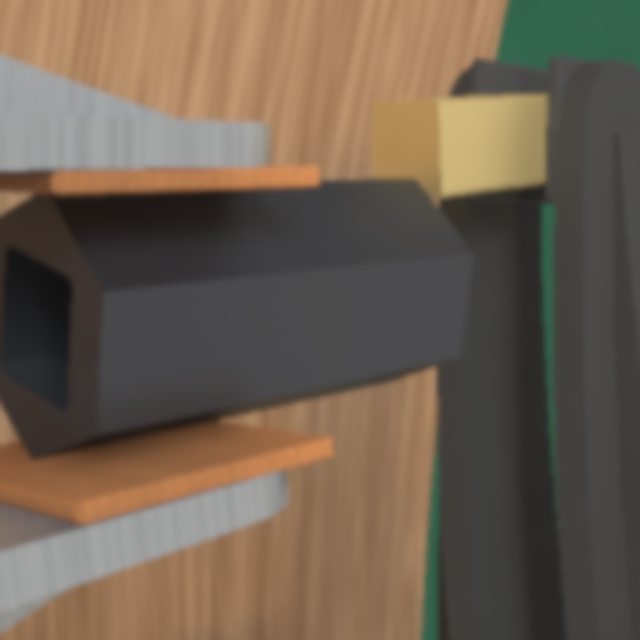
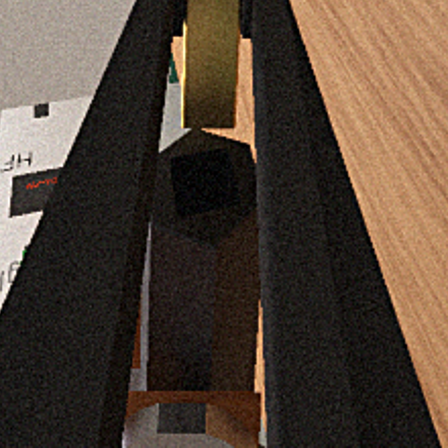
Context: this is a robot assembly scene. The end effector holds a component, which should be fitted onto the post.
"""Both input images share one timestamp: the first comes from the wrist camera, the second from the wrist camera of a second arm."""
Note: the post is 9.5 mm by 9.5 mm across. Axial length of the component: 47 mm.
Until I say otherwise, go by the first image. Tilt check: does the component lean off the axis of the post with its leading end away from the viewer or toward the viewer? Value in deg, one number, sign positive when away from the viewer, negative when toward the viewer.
0
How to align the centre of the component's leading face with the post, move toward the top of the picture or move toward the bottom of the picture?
Up
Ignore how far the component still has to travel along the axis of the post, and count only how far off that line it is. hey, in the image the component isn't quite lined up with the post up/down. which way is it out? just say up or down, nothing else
down
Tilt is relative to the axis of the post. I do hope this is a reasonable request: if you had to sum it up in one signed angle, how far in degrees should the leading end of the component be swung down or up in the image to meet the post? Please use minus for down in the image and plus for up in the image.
+3°
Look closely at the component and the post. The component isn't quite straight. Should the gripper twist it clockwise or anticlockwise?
anticlockwise
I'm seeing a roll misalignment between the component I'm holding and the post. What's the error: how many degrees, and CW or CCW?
13° CW
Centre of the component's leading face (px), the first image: (403, 281)
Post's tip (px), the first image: (405, 149)
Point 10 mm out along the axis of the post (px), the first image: (340, 155)
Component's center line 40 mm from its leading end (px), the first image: (97, 319)
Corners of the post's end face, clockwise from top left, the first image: (370, 100), (439, 99), (442, 198), (374, 197)
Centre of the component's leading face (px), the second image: (203, 180)
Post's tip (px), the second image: (209, 107)
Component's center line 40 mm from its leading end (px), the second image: (195, 380)
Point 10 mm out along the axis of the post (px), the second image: (206, 158)
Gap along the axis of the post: 2 mm
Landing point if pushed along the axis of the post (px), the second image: (204, 169)
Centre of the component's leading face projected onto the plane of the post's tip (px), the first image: (414, 278)
